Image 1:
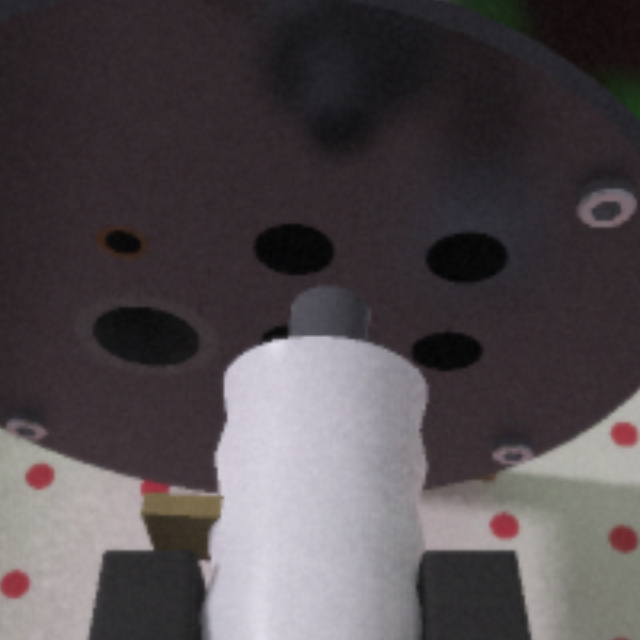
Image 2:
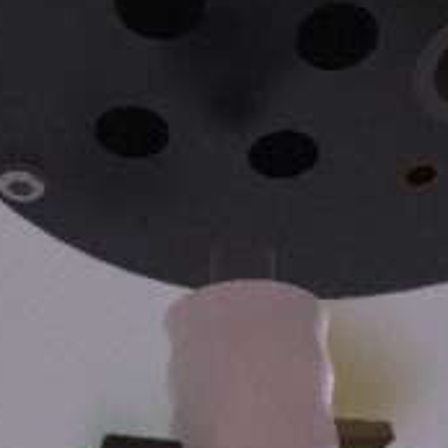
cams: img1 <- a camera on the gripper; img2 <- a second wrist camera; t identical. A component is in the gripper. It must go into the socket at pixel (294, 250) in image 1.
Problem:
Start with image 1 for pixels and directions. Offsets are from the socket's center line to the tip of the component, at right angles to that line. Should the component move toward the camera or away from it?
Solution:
away
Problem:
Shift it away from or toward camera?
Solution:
Away
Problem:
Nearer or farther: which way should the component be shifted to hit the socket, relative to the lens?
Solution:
Farther
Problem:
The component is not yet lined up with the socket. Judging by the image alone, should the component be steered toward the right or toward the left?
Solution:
Toward the left
